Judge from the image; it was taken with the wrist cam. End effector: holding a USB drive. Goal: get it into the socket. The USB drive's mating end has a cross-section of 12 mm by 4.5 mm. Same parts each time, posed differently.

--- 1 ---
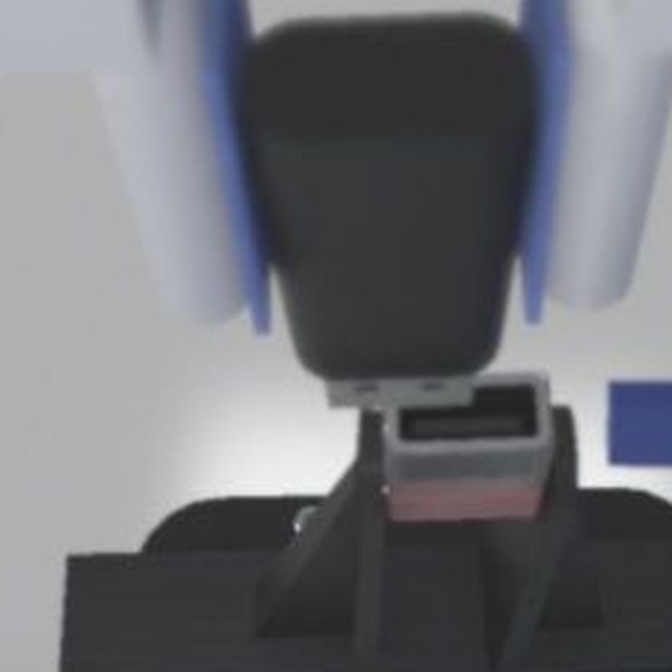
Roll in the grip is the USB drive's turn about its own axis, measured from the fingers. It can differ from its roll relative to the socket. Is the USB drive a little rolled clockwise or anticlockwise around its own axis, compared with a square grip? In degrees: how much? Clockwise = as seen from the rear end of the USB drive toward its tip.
0.0°
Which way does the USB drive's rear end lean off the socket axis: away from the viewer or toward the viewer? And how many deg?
toward, 2.6°
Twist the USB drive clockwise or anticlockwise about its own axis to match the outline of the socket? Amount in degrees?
0.0°
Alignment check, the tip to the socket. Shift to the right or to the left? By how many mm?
right, 6.0 mm
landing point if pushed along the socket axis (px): (400, 415)
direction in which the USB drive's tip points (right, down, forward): [0.01, 0.39, 0.92]

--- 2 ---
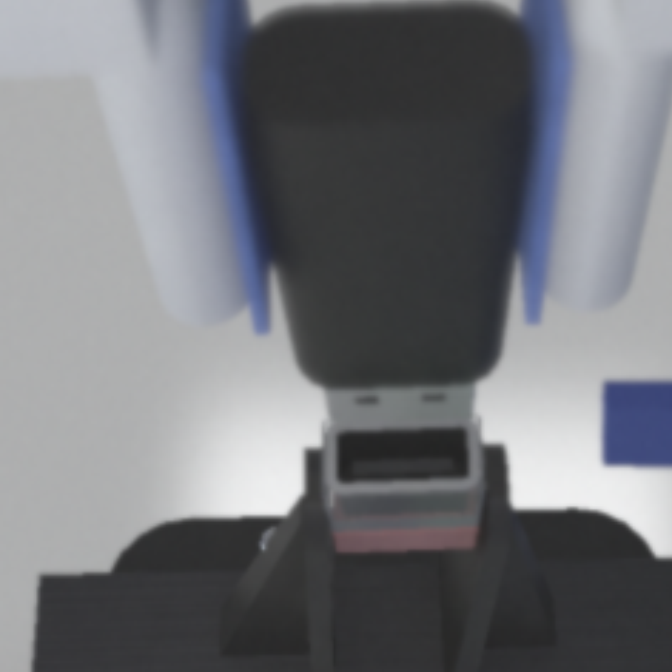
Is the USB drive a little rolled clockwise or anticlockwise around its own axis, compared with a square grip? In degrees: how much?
0.0°
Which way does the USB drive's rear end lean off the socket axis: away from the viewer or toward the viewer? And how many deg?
0.0°
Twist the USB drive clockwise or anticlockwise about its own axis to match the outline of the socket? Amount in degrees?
0.0°
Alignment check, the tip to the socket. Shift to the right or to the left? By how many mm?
0.0 mm
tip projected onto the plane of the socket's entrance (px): (402, 454)
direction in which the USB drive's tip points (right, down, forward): [0.02, 0.43, 0.90]

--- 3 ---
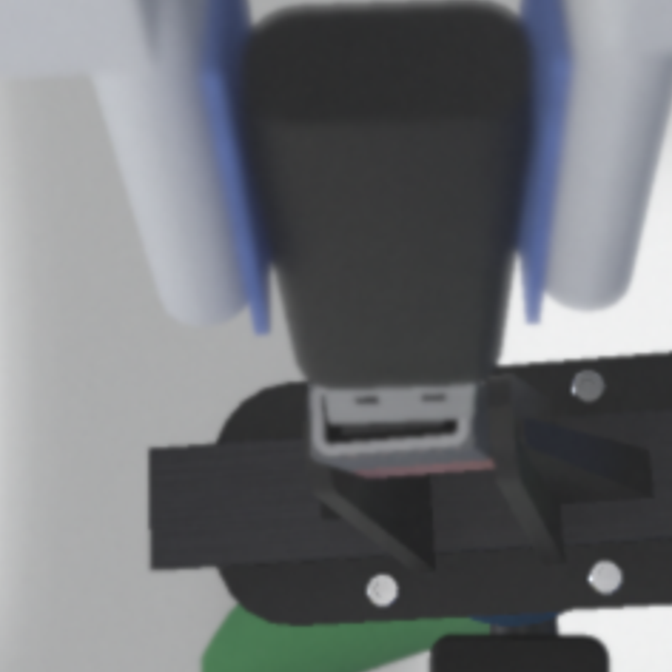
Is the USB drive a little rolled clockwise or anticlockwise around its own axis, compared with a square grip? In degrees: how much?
0.0°
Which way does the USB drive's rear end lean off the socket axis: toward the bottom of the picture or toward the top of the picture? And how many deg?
up, 12.0°
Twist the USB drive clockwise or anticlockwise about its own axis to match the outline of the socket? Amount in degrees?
0.0°
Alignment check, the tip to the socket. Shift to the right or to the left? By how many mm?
left, 3.3 mm
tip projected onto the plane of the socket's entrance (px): (424, 412)
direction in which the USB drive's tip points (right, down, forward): [0.02, 0.43, 0.90]

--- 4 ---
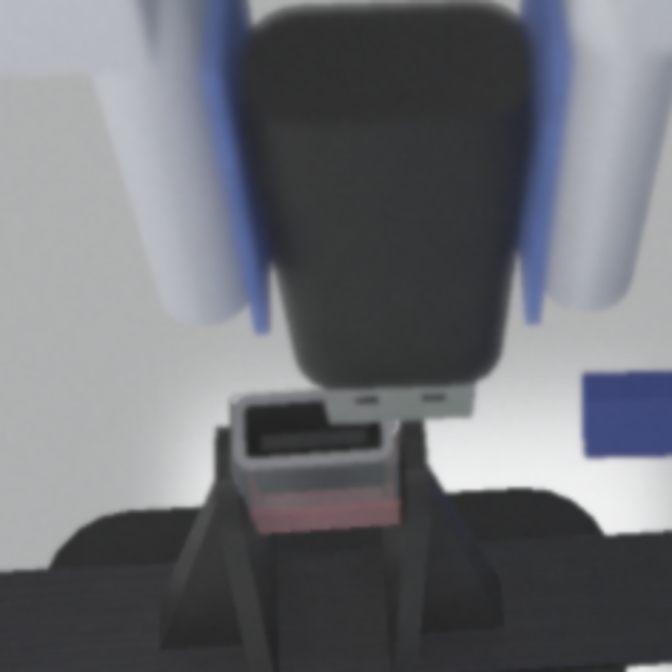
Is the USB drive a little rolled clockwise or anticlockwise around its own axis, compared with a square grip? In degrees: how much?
0.0°
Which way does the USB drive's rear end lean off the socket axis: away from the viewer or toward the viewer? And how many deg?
0.0°
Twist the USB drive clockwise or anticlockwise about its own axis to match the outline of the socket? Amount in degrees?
anticlockwise, 2.0°
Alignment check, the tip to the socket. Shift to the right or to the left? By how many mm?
left, 7.9 mm
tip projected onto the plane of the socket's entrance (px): (401, 438)
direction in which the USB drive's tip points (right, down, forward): [0.02, 0.43, 0.90]

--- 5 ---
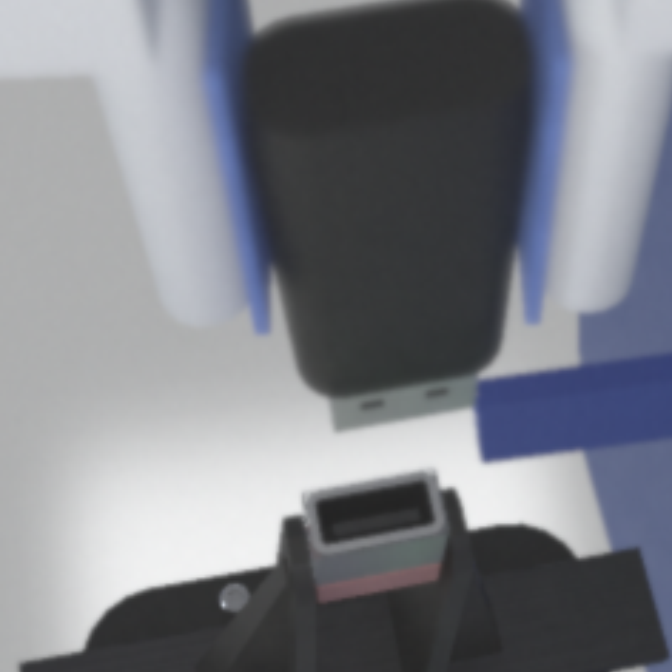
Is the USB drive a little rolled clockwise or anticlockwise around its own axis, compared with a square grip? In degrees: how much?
anticlockwise, 8.6°
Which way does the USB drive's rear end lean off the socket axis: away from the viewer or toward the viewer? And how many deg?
toward, 0.9°
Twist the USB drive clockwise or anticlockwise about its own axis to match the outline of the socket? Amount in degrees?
anticlockwise, 0.9°
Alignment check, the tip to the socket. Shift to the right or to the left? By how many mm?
left, 1.6 mm
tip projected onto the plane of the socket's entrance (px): (389, 519)
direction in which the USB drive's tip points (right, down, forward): [0.02, 0.43, 0.90]
